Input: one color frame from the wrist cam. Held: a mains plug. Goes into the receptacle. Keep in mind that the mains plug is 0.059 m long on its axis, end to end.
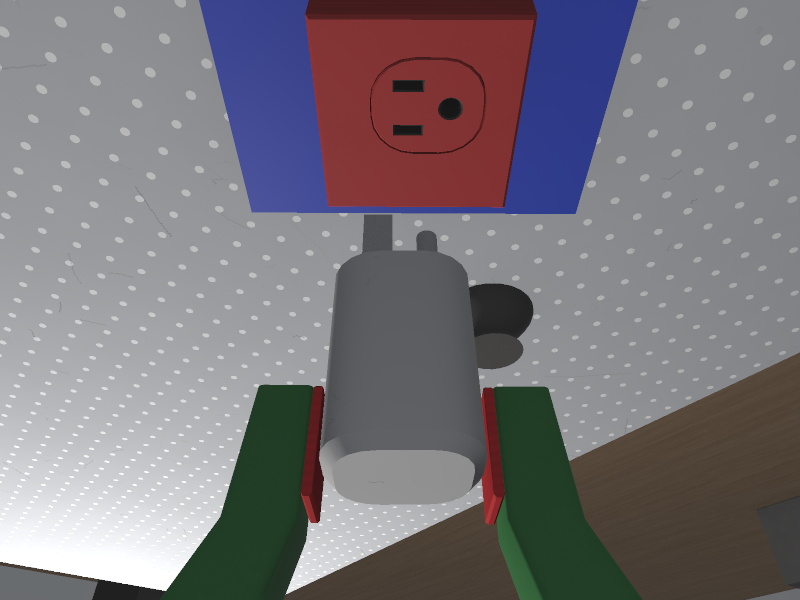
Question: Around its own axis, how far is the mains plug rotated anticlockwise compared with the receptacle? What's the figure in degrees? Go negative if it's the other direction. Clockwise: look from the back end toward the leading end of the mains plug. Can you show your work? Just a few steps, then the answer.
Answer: Across its leading end, its midline runs from (366, 236) to (436, 236)
Matched to the receptacle, that would run from (366, 236) to (436, 236)
So it's rolled about 0°
So: 0

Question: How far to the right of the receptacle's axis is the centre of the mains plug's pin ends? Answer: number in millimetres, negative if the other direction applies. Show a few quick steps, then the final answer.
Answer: Leading end at (401, 236), receptacle at (428, 108)
Gap along the axis ≈ 36.6 mm
Pushed straight in, it lands at (402, 145)
Its miss has a component of 26.4 px to the left
Scale that way ≈ 3.74 px/mm
Offset = 26.4 / 3.74 = 7.1 mm
So: -7.1

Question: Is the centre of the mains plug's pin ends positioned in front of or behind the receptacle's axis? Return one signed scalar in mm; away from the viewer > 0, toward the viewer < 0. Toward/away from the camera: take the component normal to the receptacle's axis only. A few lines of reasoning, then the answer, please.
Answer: Leading end at (401, 236), receptacle at (428, 108)
Gap along the axis ≈ 36.6 mm
Pushed straight in, it lands at (402, 145)
Its miss has a component of 36.1 px away from the viewer
Scale that way ≈ 3.29 px/mm
Offset = 36.1 / 3.29 = 11.0 mm
So: 11.0
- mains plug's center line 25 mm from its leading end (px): (401, 319)
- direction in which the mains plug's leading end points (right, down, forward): [-0.01, -0.75, 0.66]
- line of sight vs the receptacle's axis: 31 degrees
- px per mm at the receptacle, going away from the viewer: 3.5
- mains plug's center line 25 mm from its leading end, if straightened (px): (400, 319)
